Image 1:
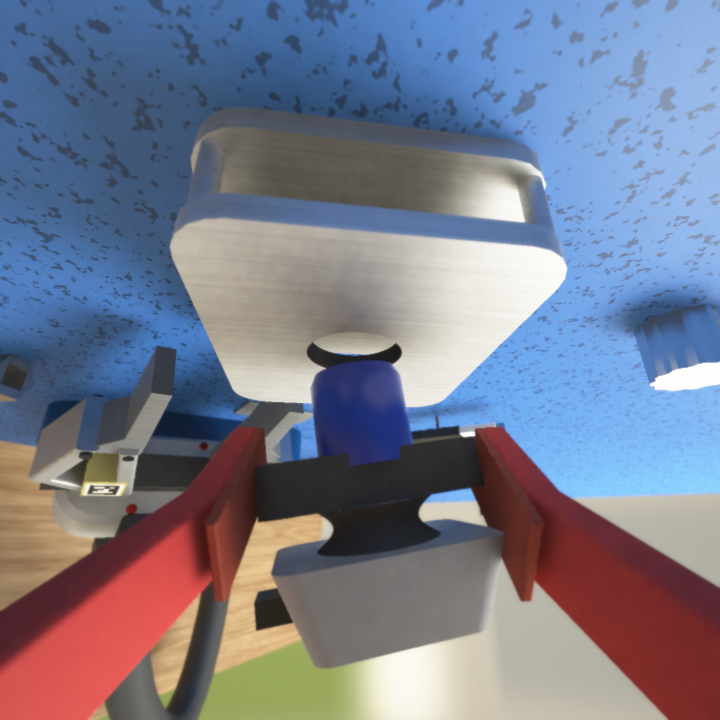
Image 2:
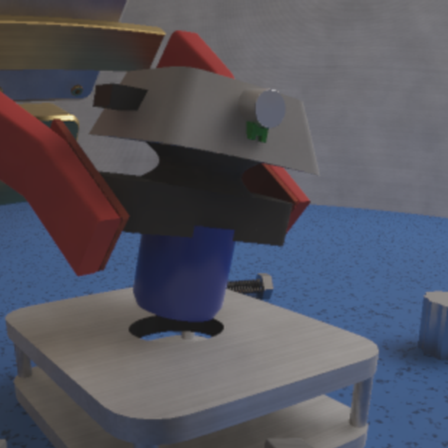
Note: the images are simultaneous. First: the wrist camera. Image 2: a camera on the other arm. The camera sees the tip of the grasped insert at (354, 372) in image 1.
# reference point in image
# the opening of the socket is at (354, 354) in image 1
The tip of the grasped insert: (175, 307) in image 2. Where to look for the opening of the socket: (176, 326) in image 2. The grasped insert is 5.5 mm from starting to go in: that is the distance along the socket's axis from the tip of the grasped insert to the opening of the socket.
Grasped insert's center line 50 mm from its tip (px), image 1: (383, 571)
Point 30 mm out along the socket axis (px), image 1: (353, 463)
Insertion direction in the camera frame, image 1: [0.00, -0.91, 0.41]
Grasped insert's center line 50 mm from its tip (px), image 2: (207, 125)
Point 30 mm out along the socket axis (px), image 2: (173, 219)
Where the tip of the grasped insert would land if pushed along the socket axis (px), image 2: (176, 326)
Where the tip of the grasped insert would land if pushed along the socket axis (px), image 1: (354, 354)

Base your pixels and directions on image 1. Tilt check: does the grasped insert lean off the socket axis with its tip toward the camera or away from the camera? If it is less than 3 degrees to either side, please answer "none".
Toward

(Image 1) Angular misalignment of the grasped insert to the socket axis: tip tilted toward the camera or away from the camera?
Toward

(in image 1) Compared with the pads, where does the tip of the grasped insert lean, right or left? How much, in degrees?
Left, 8 degrees

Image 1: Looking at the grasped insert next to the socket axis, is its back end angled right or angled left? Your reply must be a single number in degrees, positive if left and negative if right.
-8

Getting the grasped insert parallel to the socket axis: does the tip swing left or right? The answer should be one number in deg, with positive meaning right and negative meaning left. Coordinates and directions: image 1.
8
